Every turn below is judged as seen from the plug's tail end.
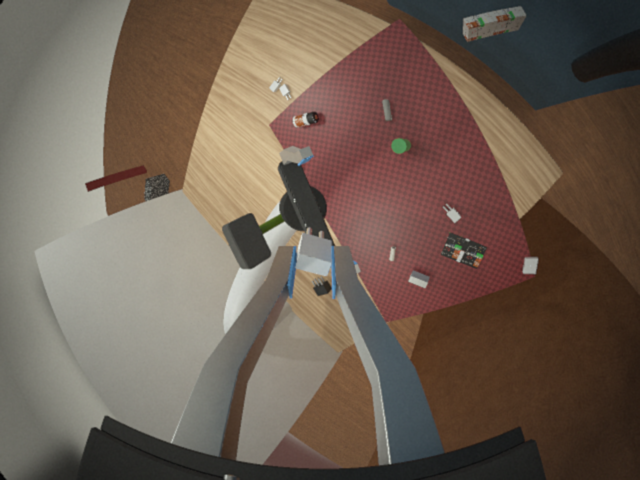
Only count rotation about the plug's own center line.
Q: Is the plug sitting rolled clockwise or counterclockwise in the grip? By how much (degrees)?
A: Clockwise, 18 degrees

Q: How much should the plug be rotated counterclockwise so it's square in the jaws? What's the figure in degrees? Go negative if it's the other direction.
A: +18
